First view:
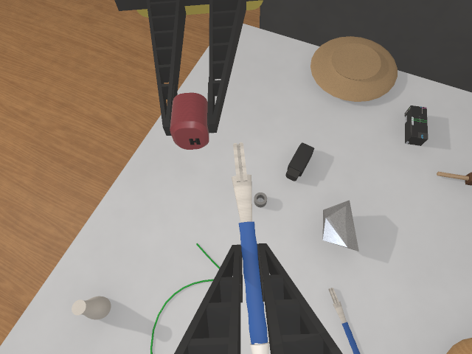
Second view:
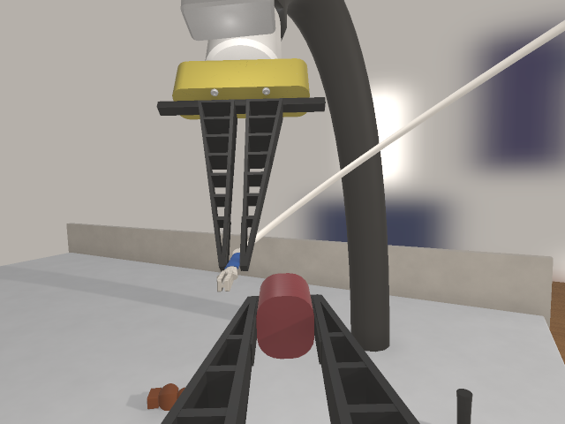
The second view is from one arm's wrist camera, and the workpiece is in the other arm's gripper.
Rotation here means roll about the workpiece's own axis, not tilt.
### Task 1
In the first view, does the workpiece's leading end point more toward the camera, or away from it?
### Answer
away
